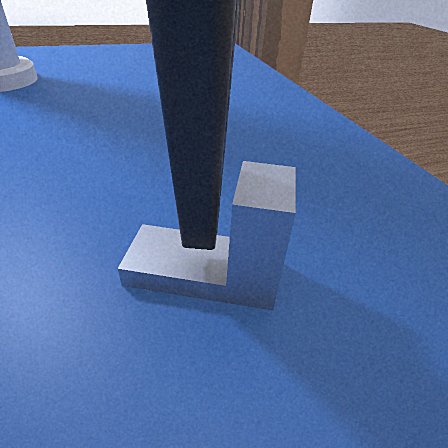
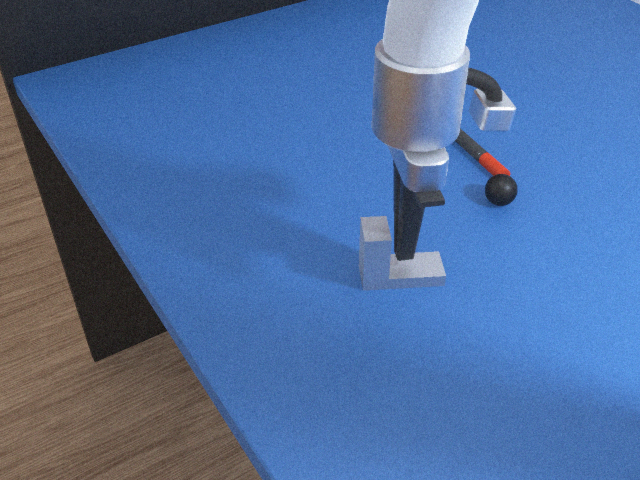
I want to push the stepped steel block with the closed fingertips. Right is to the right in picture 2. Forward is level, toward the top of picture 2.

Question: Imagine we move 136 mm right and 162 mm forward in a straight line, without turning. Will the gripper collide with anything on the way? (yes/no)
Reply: yes
